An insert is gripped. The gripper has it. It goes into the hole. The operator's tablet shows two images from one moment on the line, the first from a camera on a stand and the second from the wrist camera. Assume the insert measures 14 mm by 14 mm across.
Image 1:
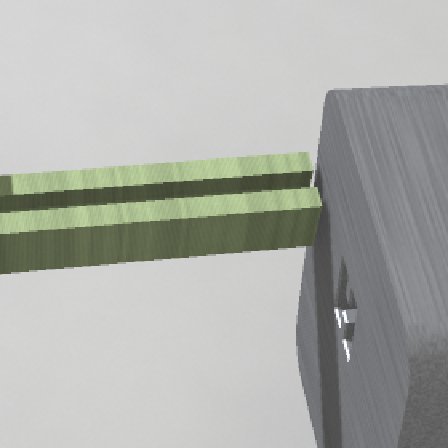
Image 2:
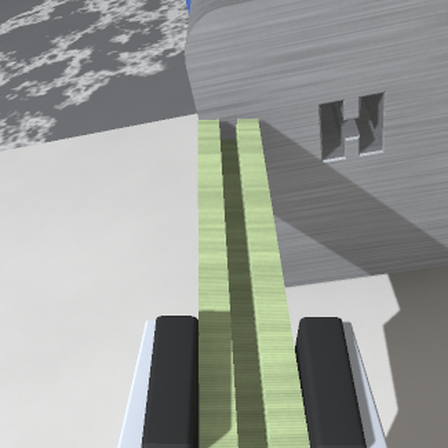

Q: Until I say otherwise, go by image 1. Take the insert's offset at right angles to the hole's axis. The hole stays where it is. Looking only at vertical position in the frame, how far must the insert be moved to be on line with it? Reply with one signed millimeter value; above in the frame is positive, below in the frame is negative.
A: -23 mm
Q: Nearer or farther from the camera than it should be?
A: farther
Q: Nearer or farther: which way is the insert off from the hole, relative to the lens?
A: Farther
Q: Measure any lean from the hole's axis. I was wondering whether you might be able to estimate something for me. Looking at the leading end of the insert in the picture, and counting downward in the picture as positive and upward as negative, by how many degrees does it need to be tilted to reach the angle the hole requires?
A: +2°
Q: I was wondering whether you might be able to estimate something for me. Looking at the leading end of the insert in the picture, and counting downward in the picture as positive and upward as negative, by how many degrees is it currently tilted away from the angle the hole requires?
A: -2°
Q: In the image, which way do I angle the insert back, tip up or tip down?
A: Tip down
